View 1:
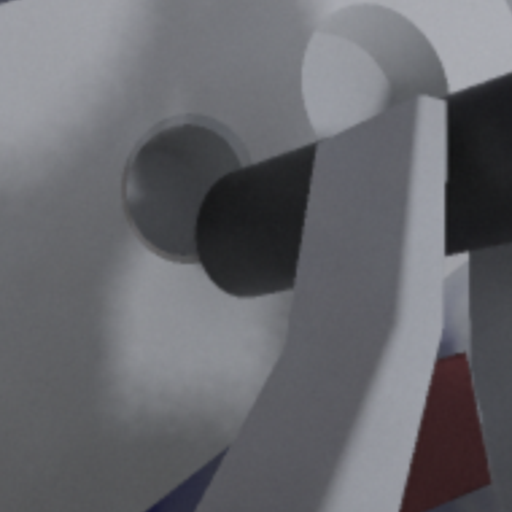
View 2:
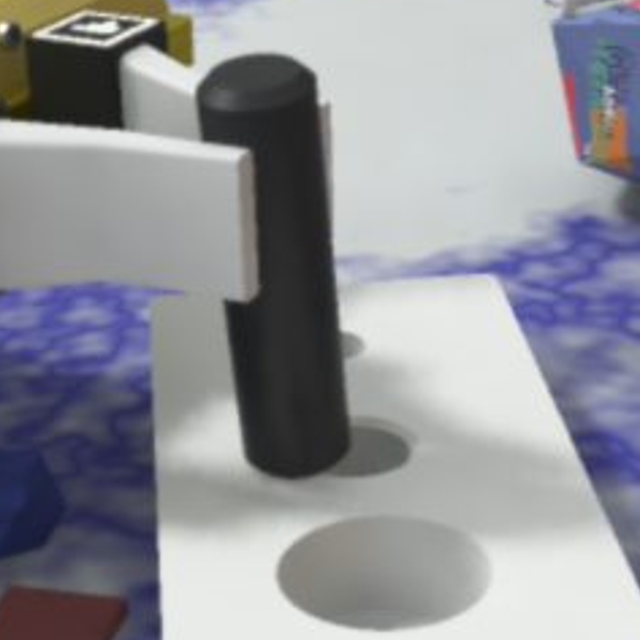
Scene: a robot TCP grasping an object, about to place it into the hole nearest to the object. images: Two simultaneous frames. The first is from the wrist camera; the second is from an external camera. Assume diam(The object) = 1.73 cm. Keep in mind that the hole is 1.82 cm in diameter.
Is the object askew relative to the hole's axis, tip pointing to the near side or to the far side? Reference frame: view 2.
Far side
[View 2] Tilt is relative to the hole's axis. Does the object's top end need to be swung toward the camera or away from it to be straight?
The top end needs to be swung away from the camera.
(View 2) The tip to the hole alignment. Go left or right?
Right
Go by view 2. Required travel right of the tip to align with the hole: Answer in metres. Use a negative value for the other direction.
0.0089
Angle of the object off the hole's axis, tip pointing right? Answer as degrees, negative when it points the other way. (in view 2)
4
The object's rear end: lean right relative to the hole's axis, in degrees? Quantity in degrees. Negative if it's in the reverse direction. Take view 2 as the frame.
-4
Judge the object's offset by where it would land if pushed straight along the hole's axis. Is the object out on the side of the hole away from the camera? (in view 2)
No
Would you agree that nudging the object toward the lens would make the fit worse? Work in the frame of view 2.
Yes
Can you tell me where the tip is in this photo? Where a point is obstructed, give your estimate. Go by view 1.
(240, 233)
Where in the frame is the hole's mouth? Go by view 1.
(191, 185)
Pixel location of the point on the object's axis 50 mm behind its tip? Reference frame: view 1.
(484, 164)
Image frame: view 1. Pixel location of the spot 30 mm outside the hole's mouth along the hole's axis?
(293, 134)
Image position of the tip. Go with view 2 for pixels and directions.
(298, 455)
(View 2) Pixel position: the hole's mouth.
(353, 445)
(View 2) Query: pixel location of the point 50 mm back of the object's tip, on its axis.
(265, 169)
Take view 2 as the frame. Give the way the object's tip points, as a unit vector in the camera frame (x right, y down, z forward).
[0.11, 0.83, 0.55]
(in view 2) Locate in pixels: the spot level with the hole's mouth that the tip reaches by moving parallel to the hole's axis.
(298, 460)
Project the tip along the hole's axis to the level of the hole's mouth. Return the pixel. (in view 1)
(237, 234)
